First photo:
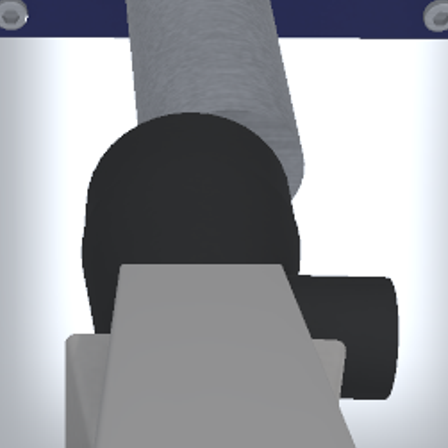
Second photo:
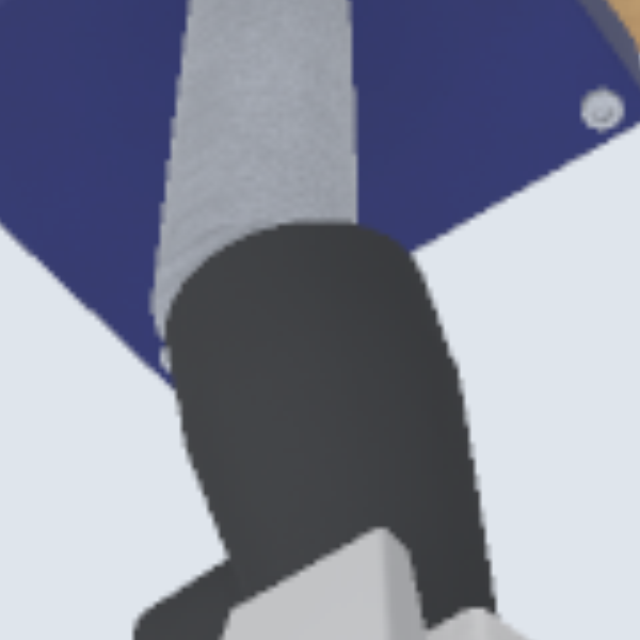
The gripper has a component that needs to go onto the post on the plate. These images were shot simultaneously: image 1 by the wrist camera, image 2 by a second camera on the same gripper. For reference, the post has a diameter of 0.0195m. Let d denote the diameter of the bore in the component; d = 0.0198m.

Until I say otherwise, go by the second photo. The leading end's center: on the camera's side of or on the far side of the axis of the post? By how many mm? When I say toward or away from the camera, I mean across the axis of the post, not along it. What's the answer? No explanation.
Camera's side, 3.1 mm

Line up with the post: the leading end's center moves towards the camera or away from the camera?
Away

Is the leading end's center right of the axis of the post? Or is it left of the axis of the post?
Right

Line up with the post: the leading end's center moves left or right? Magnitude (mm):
Left, 3.6 mm

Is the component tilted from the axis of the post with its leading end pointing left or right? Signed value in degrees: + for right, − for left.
-11.8

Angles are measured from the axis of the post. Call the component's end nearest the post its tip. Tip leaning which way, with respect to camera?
Toward the camera.

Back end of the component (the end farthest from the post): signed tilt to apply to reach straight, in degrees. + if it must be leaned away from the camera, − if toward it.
-8.1°
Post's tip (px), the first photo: x=223, y=174
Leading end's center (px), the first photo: x=187, y=205
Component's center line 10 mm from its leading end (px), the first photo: x=190, y=247
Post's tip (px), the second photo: x=256, y=307
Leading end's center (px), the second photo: x=296, y=317
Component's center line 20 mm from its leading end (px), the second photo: x=343, y=488
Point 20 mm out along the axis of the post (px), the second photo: x=250, y=450
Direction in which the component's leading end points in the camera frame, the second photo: [-0.18, -0.81, 0.55]
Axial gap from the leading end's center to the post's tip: 5.4 mm
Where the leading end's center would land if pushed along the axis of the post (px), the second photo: x=297, y=282
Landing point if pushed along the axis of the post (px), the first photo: x=184, y=175
